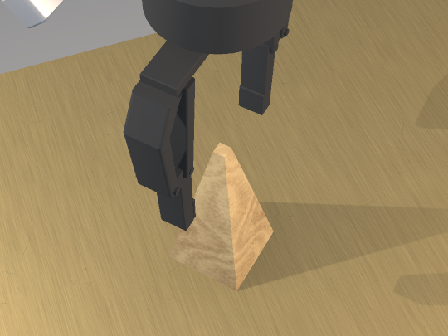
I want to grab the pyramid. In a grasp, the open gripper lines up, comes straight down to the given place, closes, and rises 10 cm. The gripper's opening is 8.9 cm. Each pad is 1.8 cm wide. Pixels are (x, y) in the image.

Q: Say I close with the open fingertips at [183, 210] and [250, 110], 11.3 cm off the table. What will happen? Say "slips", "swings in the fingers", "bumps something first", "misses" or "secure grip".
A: secure grip
